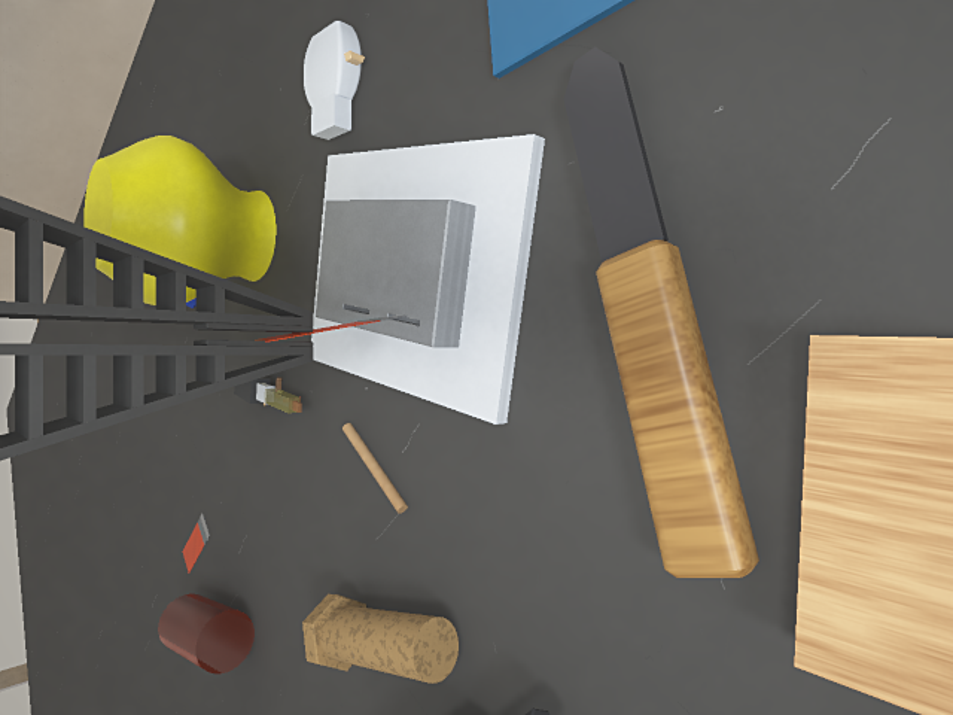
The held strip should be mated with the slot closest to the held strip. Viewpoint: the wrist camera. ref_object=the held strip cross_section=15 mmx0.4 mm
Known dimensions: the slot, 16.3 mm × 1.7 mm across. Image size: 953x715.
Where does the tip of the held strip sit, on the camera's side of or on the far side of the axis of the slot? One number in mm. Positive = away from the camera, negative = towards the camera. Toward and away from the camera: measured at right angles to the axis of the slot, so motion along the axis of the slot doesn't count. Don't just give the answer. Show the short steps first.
Tip at [394, 316], slot at [403, 319]
Gap along the axis ≈ 5.8 mm
Pushed straight in, it lands at [408, 317]
Its miss has a component of 5.8 px towards the camera
Scale that way ≈ 1.97 px/mm
Offset = 5.8 / 1.97 = 2.9 mm
=> -2.9
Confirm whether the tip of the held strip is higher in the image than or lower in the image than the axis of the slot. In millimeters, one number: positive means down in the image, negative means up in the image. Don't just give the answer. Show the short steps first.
Tip at [394, 316], slot at [403, 319]
Gap along the axis ≈ 5.8 mm
Pushed straight in, it lands at [408, 317]
Its miss has a component of 2.5 px up in the image
Scale that way ≈ 3.14 px/mm
Offset = 2.5 / 3.14 = 0.8 mm
=> -0.8
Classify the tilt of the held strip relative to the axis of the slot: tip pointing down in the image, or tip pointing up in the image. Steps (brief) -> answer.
Tip at [394, 316]
30 mm back along its center line: [305, 332]
If it were straight, that would be at [307, 312]
The difference has a component of 21.1 px down in the image
At about 3.62 px/mm, that's 21.1 / 3.62 = 5.8 mm
Its rear end leans asin(5.8 / 30) = 11° that way, so its tip points up in the image
=> Up
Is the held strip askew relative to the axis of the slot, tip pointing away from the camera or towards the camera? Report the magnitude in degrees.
Towards, 4 degrees
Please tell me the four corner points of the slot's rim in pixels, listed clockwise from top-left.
[388, 313], [419, 320], [418, 326], [387, 318]
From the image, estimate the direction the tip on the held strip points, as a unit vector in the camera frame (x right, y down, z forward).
[0.74, -0.19, 0.65]
